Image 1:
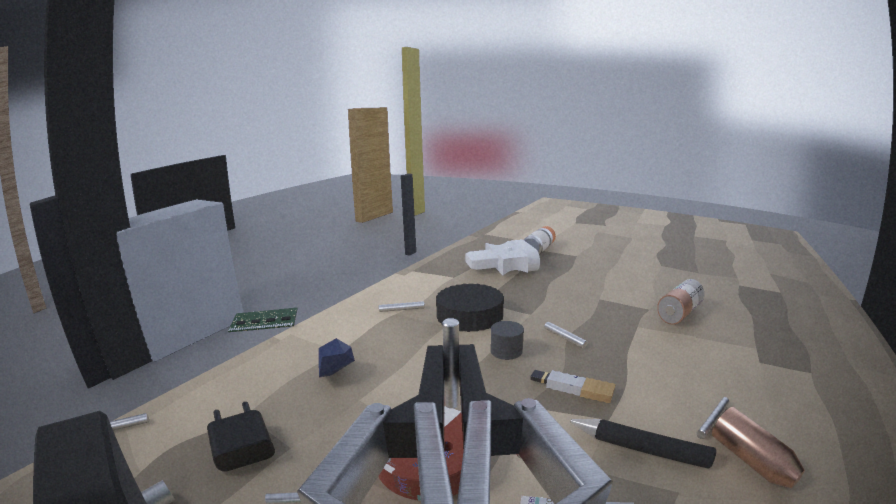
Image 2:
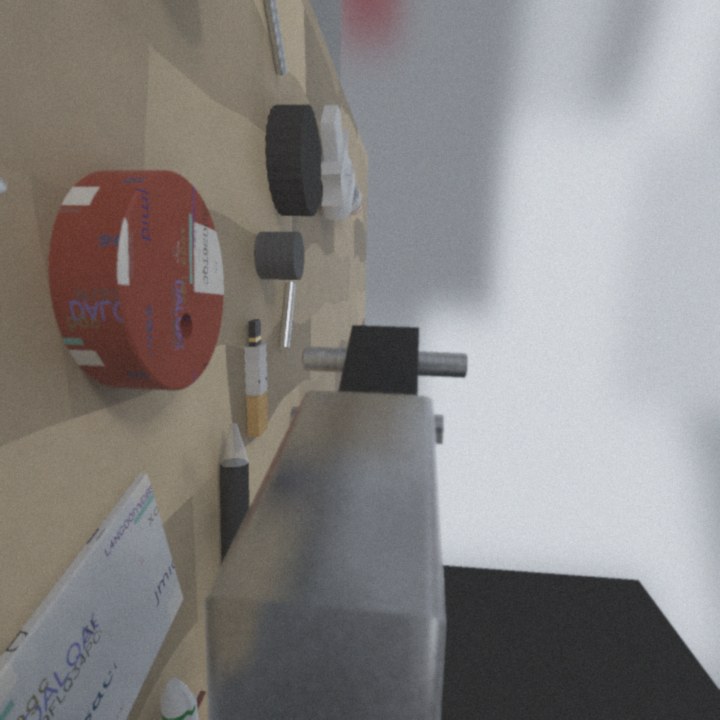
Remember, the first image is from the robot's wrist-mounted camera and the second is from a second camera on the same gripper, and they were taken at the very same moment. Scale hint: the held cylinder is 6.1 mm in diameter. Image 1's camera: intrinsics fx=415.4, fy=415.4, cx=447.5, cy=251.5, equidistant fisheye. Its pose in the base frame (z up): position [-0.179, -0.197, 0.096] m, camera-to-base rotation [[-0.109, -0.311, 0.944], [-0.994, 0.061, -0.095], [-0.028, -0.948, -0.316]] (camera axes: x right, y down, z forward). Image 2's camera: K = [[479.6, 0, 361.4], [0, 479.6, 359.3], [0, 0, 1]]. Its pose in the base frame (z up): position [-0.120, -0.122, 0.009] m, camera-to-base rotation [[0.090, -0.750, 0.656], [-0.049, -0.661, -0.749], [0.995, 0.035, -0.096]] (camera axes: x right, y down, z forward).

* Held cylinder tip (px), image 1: [452, 404]
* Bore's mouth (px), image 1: [445, 446]
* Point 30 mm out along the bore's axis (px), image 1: [443, 398]
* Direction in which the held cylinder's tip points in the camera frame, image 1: [0.02, 0.95, 0.32]
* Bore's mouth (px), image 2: [186, 326]
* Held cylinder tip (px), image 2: [304, 358]
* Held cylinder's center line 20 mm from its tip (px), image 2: [384, 362]
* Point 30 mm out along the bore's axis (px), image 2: [299, 329]
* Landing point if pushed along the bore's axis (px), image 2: [180, 354]
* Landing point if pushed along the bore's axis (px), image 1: [453, 456]

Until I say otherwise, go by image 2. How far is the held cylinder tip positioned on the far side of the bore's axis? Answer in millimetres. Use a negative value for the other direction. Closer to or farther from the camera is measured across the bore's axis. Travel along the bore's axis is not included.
-3

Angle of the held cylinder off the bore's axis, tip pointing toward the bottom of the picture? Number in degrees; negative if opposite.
-1

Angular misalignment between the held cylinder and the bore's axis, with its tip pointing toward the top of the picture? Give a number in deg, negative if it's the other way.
1
